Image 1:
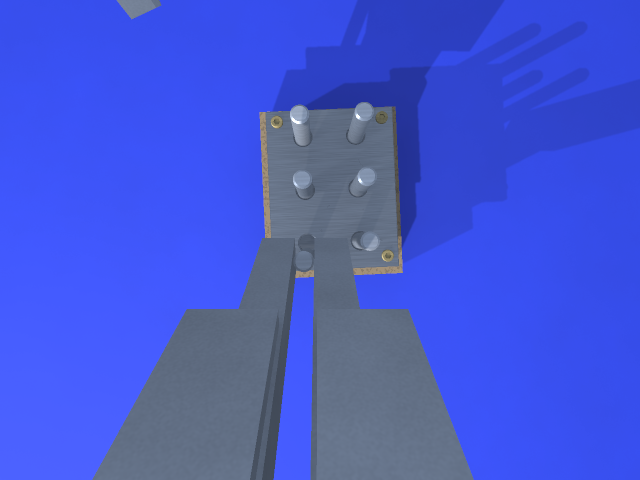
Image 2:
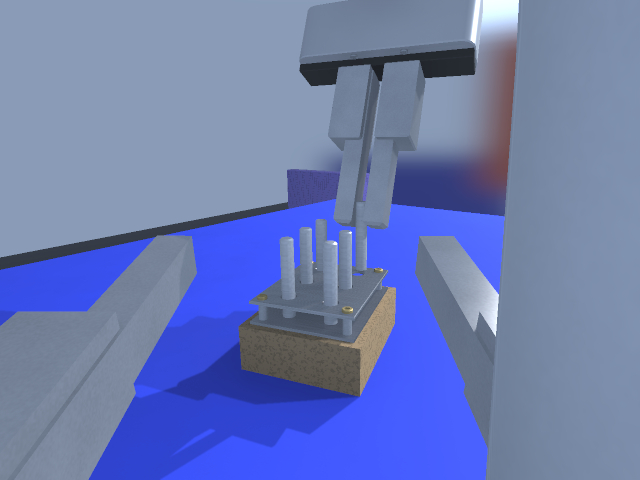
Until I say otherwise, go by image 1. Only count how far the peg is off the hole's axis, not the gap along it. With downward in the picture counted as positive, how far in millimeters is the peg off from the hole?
+6.1 mm
